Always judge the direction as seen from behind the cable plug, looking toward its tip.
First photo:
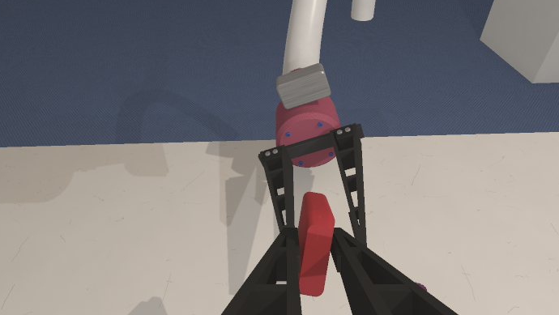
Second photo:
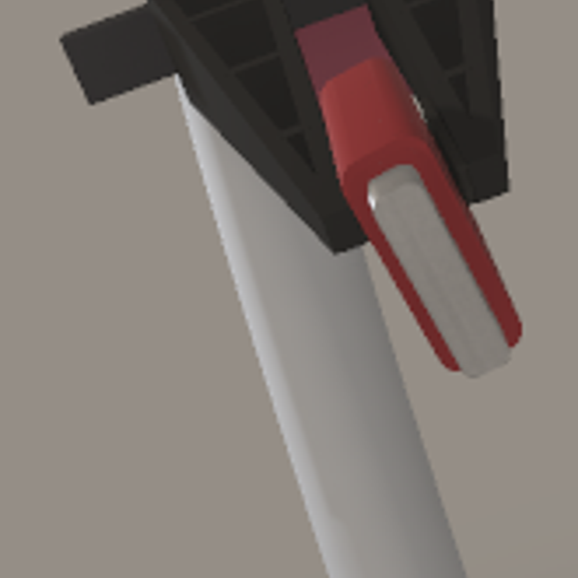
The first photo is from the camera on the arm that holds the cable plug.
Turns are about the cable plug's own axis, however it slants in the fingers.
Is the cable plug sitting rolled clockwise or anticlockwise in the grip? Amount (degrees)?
clockwise, 9.3°
